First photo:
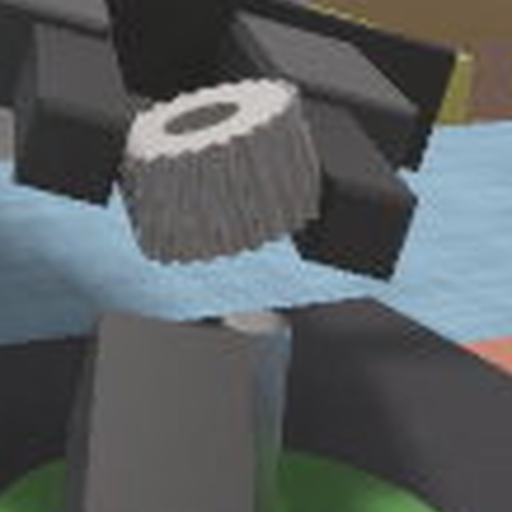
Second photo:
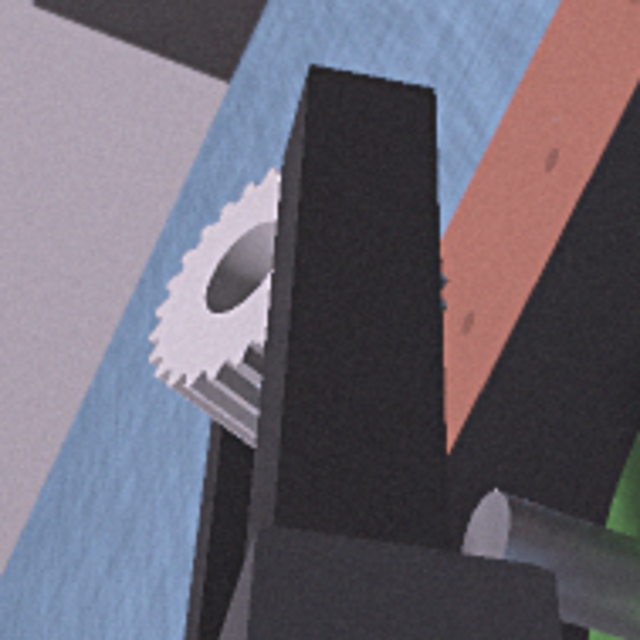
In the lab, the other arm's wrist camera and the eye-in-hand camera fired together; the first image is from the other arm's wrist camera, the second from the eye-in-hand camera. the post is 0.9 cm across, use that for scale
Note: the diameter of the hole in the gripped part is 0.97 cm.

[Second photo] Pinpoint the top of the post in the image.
(485, 540)
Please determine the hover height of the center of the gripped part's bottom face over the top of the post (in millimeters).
17 mm
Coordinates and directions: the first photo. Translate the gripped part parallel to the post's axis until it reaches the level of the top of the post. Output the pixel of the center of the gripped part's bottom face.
(223, 350)
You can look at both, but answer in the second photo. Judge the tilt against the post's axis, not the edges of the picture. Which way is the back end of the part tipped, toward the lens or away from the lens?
Toward the lens
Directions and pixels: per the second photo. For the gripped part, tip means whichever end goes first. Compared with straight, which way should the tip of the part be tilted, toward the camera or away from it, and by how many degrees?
Toward the camera, 15.0°
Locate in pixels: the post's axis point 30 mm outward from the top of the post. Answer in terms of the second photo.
(182, 441)
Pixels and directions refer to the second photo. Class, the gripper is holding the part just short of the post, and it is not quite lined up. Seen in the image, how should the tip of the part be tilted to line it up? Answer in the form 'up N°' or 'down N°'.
up 14.8°
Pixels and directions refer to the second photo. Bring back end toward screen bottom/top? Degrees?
Toward screen bottom, 14.8°
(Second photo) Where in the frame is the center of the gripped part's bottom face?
(349, 349)
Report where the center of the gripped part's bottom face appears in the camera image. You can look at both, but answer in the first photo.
(233, 220)
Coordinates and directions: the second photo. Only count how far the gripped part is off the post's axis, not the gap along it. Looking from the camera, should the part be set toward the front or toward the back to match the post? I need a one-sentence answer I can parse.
It should be set toward the front.
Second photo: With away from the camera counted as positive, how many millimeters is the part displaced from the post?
3 mm
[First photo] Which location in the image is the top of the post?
(257, 321)
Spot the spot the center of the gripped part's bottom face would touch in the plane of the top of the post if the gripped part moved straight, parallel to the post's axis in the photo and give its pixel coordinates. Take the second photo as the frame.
(511, 407)
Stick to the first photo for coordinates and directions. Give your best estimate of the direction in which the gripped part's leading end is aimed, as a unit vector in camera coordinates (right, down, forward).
[0.28, 0.90, 0.32]
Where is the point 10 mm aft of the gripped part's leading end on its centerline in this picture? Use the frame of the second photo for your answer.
(274, 290)
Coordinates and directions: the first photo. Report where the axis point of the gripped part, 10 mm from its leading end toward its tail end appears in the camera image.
(210, 147)
